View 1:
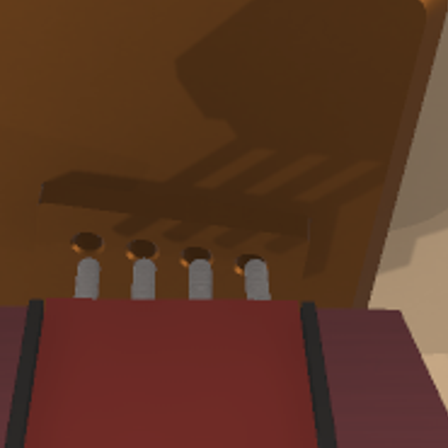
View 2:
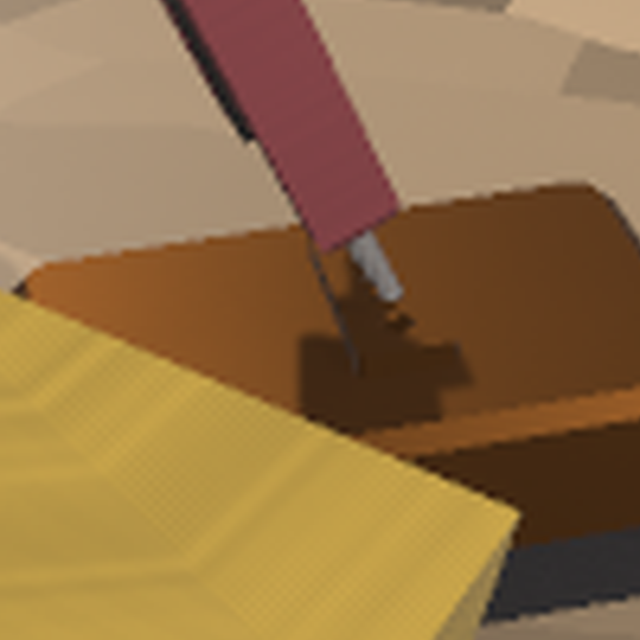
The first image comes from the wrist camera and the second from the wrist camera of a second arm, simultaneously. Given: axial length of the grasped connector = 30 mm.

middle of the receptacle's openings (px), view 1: (169, 254)
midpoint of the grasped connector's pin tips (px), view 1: (172, 268)
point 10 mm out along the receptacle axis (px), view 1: (158, 346)
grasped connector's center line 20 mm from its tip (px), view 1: (171, 405)
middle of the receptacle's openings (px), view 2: (380, 282)
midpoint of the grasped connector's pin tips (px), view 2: (368, 262)
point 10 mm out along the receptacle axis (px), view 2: (374, 192)
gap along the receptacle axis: 2 mm
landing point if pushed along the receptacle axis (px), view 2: (370, 282)
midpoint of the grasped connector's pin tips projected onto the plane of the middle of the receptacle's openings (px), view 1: (174, 248)
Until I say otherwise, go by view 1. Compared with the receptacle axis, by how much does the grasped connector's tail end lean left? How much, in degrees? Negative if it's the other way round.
-3
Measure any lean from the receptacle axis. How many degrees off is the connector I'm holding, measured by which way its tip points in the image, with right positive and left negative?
-3°
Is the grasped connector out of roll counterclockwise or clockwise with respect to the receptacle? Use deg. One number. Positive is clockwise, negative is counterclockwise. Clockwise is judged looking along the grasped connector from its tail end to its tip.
-6
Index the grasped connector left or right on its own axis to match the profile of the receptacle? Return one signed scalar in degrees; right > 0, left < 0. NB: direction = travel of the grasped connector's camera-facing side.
6
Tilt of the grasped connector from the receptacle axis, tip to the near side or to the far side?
far side
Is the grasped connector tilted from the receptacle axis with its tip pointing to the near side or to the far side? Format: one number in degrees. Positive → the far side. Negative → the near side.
21
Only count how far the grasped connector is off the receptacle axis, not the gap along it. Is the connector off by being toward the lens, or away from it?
Toward the lens, 1 mm.
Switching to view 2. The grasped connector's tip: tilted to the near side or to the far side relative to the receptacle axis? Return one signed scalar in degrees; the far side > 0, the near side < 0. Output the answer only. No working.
1
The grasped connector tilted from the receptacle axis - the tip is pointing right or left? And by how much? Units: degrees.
right, 21°
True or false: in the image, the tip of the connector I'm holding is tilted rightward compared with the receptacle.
True
